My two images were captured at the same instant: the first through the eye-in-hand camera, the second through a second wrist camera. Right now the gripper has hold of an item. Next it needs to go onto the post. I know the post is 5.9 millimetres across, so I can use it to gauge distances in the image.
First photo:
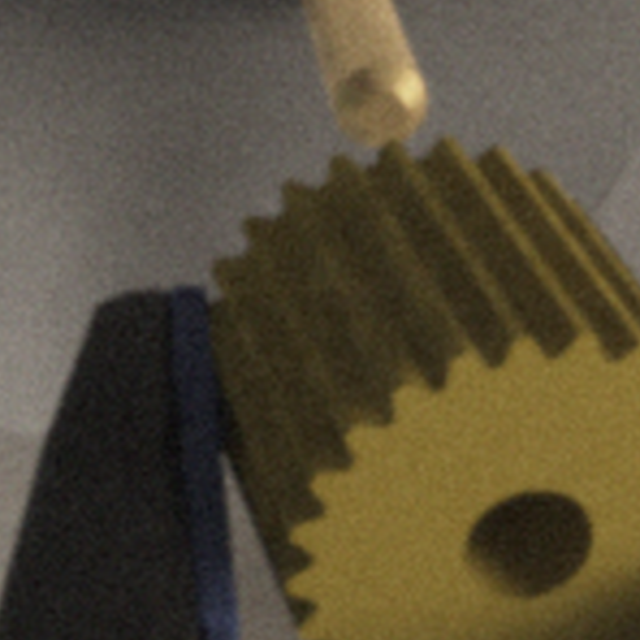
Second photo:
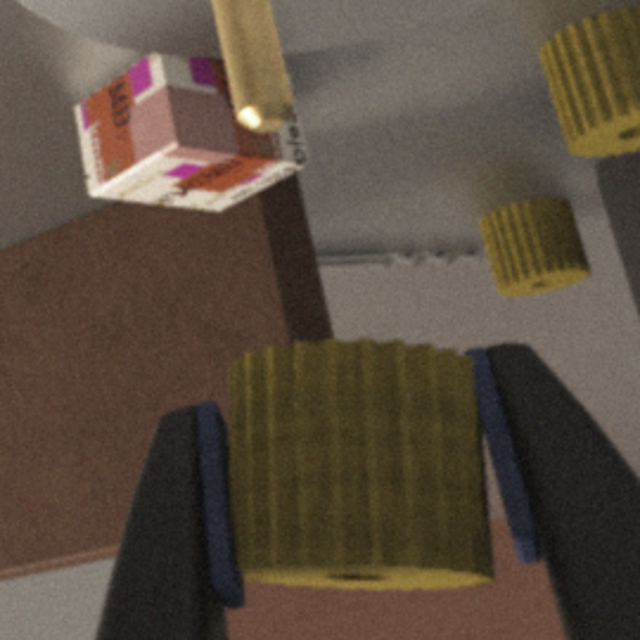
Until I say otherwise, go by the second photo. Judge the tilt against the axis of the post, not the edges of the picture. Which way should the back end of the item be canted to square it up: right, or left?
It should be canted right.
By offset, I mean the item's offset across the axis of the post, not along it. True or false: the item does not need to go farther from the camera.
False
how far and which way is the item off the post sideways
2.6 mm right
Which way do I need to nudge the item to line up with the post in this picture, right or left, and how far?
Left, 2.6 mm
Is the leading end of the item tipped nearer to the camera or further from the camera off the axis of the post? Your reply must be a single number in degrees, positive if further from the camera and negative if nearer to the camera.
4
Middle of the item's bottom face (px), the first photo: (400, 324)
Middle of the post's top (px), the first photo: (383, 114)
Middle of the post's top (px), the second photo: (268, 126)
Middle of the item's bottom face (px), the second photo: (350, 369)
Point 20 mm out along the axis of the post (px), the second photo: (309, 314)
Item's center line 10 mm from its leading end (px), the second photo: (355, 477)
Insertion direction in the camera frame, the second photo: [-0.13, -0.93, 0.35]
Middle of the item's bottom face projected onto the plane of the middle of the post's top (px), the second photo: (293, 117)
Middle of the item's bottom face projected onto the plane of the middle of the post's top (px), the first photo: (341, 124)
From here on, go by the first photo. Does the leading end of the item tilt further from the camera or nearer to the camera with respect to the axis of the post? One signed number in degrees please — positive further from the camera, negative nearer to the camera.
-7
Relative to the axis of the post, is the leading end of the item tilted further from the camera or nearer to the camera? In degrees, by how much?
Nearer, 7 degrees
